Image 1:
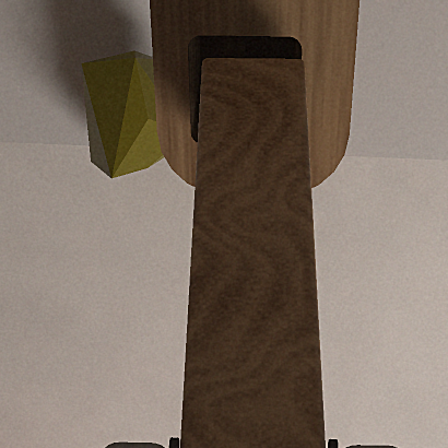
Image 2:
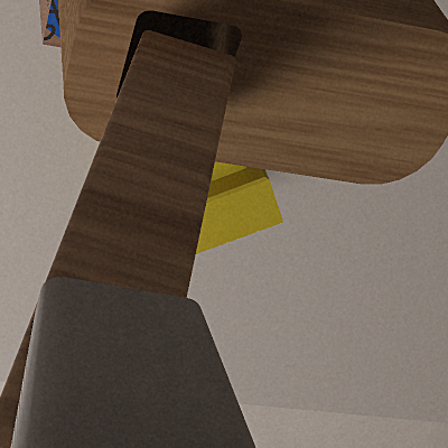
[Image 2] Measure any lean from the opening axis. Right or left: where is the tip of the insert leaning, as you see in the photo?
right
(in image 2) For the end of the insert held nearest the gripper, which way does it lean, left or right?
left
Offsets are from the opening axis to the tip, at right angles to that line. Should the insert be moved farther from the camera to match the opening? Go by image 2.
No
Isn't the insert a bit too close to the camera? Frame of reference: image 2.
No
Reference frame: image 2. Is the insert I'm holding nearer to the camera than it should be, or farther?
It's farther than it should be.
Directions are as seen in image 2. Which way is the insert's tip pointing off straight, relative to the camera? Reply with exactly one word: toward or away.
away
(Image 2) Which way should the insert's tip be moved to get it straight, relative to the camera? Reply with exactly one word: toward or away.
toward
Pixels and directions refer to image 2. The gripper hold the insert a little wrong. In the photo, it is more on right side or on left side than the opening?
Left side
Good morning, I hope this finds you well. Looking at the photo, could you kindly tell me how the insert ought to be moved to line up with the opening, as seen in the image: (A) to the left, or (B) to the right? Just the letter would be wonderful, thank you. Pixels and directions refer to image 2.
B
